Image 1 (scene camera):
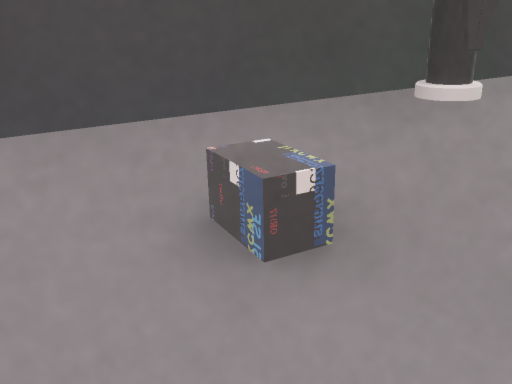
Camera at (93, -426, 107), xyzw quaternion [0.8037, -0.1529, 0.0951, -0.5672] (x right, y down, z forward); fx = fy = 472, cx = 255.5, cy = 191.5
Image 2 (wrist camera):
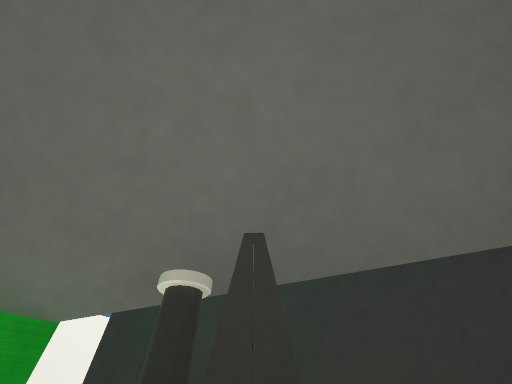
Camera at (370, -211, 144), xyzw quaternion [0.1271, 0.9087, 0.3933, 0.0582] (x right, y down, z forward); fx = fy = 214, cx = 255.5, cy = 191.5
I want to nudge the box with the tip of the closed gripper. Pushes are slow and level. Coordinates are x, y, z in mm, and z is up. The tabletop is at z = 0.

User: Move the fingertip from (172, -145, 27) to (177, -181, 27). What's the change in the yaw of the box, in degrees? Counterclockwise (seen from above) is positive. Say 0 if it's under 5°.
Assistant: 0
